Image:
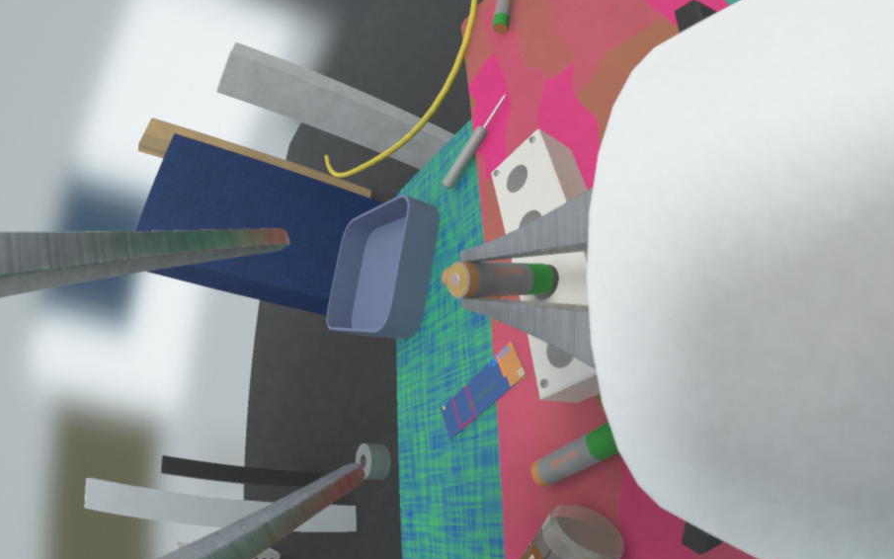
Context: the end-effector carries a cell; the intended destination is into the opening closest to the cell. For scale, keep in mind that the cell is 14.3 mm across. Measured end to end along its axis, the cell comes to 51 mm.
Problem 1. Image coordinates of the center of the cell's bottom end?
(542, 278)
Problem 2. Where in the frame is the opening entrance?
(545, 282)
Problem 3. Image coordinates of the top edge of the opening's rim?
(551, 264)
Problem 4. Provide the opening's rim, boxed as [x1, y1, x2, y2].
[531, 264, 558, 299]
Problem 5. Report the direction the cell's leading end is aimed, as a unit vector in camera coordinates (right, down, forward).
[0.80, -0.03, 0.59]
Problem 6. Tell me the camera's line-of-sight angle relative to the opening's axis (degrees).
45.1
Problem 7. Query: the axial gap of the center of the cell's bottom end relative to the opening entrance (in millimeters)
3
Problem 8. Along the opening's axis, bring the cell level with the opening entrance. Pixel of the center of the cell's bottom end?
(546, 280)
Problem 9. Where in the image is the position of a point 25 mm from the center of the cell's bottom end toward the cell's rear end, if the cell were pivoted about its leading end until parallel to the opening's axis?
(502, 264)
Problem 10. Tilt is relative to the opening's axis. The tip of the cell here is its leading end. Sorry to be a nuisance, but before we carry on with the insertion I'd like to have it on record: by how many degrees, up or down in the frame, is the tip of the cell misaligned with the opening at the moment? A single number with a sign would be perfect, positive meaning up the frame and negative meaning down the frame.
+13.4°
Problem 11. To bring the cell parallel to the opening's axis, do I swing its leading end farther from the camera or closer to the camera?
closer
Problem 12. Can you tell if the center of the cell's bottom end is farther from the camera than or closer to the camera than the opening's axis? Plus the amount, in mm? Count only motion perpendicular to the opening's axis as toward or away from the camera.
0 mm
